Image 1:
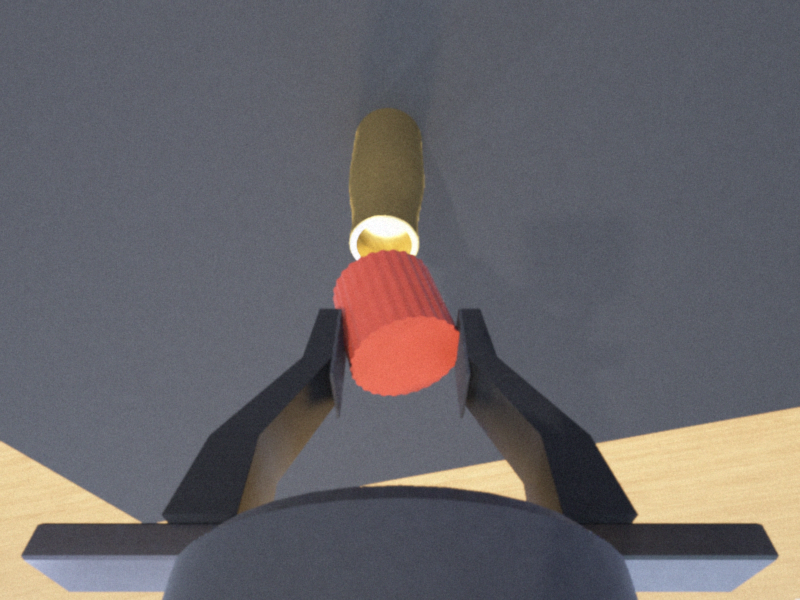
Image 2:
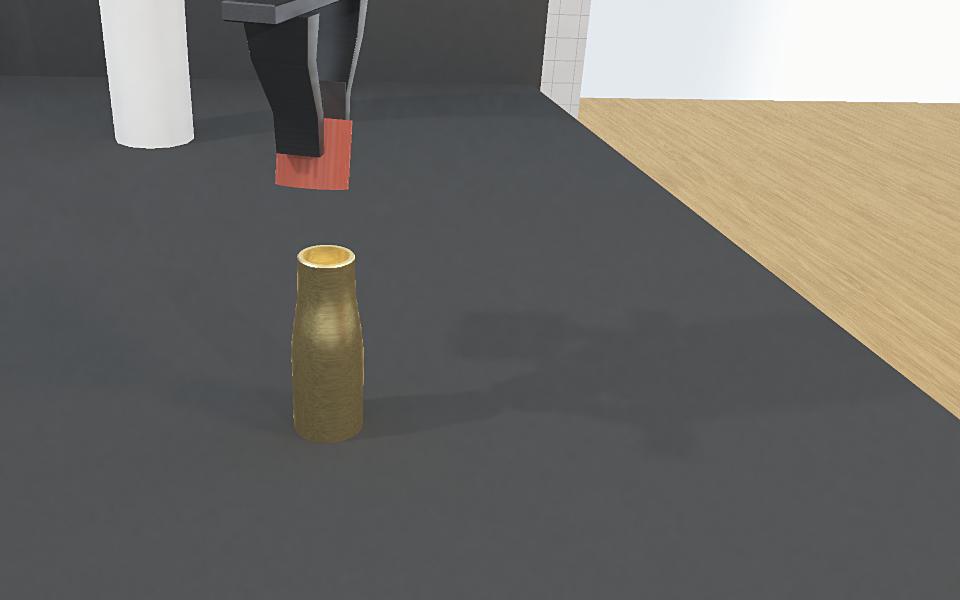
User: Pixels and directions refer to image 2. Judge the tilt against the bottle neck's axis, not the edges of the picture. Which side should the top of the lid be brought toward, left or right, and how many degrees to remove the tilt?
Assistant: Left, 4°

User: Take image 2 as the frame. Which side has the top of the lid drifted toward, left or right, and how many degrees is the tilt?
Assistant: Right, 4°

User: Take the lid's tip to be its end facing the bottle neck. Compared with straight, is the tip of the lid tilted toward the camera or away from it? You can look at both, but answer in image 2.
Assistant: The tip is tilted 14° toward the camera.

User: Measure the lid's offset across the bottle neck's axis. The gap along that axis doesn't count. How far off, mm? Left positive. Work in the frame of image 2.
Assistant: 5.2 mm

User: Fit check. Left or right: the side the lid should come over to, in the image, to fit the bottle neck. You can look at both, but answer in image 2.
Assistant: Right

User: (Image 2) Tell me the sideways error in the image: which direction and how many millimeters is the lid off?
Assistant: Left, 5.2 mm

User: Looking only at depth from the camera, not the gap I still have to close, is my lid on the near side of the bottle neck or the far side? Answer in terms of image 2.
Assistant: It's on the far side.
